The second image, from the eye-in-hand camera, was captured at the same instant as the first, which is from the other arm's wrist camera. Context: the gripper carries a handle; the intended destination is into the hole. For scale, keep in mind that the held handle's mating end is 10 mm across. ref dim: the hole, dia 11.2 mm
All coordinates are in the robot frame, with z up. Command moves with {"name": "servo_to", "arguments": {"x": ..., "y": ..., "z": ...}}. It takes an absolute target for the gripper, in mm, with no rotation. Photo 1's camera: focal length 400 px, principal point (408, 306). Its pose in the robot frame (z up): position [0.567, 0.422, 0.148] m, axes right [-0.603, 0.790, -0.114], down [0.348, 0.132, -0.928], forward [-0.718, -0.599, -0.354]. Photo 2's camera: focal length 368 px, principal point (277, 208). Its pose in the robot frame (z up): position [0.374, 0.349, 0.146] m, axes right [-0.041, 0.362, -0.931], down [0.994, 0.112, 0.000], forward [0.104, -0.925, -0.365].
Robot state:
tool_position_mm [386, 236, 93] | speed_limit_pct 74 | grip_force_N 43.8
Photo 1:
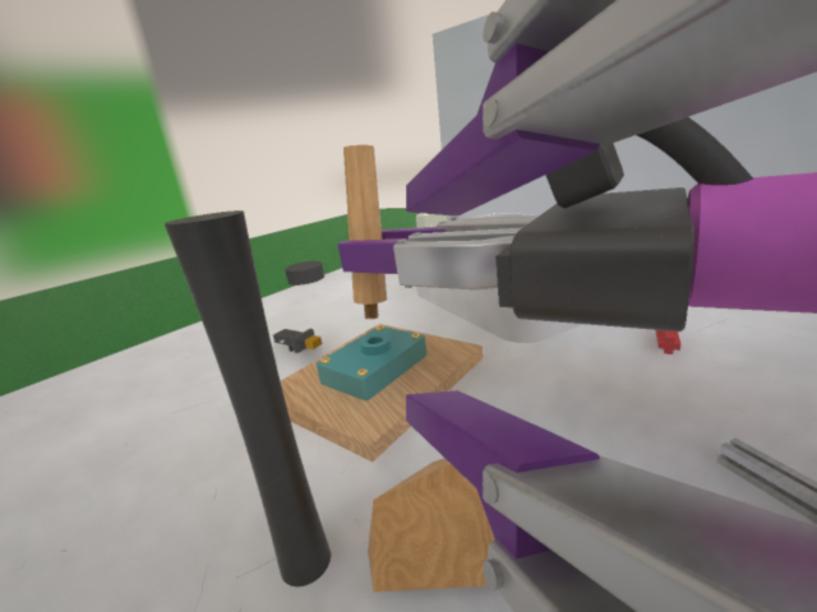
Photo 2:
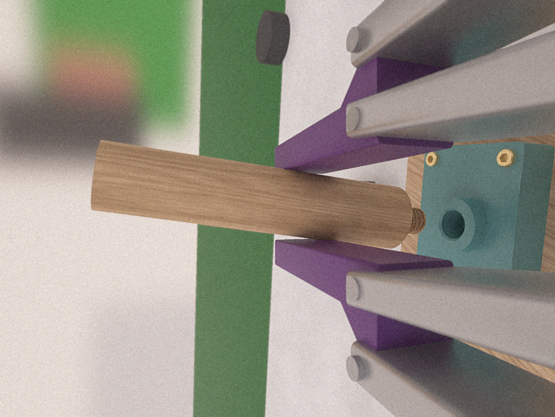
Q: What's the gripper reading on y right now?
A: 236 mm
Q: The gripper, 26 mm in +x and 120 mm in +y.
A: {"name": "servo_to", "arguments": {"x": 412, "y": 356, "z": 93}}
